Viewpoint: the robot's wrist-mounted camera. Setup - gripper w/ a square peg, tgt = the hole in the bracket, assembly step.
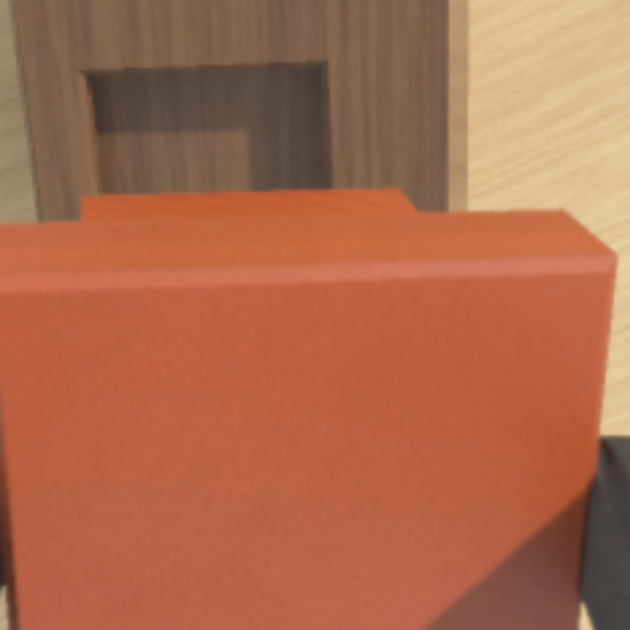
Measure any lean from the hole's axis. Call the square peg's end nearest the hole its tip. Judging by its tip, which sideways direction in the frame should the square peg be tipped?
Right
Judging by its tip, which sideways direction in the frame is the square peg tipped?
Left
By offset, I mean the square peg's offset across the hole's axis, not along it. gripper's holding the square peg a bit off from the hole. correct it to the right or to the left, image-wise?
to the left
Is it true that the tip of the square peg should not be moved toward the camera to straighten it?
No
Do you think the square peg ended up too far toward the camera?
Yes
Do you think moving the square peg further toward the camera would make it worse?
Yes
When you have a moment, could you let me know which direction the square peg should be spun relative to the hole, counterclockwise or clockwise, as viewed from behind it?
Counterclockwise
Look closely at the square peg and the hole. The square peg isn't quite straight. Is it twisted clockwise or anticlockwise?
clockwise
